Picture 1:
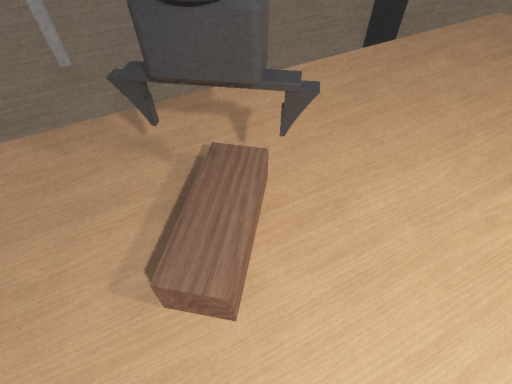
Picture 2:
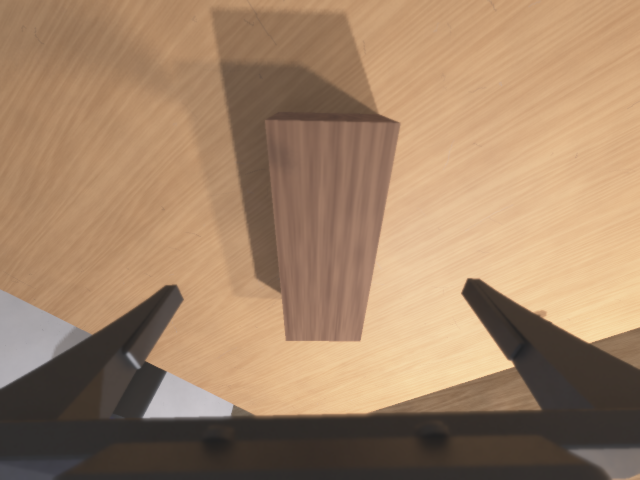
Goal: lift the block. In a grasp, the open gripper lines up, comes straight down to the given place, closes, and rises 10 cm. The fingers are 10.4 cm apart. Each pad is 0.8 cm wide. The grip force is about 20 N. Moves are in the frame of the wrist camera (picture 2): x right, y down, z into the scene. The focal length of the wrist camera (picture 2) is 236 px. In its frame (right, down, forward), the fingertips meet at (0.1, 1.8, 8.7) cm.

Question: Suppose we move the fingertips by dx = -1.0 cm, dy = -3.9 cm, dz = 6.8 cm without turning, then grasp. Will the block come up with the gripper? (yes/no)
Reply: yes

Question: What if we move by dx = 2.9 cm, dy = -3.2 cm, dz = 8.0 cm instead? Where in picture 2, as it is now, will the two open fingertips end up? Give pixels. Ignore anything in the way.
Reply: (288, 221) and (435, 218)

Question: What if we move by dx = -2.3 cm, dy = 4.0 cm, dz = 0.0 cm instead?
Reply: (119, 399) and (401, 393)

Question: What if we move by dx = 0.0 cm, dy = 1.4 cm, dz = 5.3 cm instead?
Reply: (233, 296) and (408, 292)
